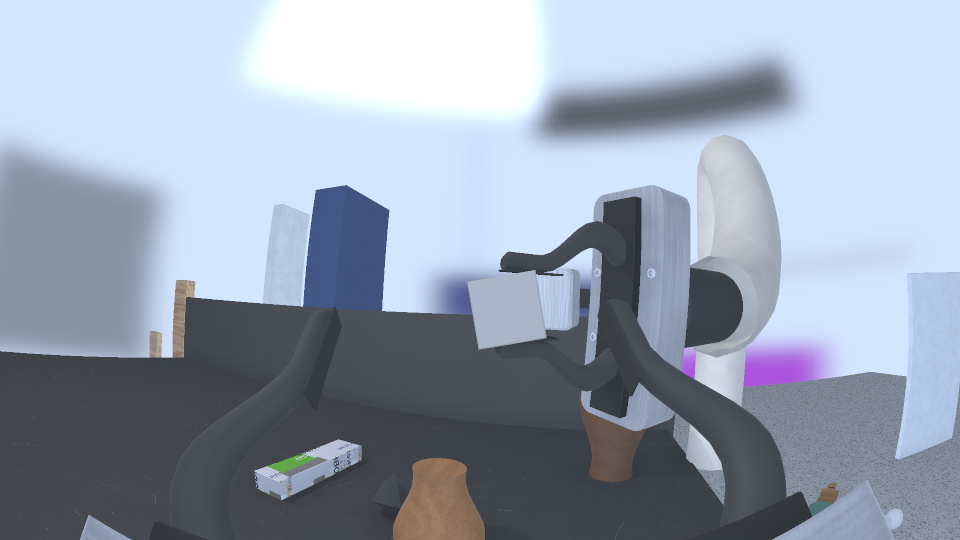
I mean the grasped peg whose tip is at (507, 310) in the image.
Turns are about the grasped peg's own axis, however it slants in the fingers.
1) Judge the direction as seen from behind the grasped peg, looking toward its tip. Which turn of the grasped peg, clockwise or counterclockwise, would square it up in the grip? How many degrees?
Counterclockwise, 13°
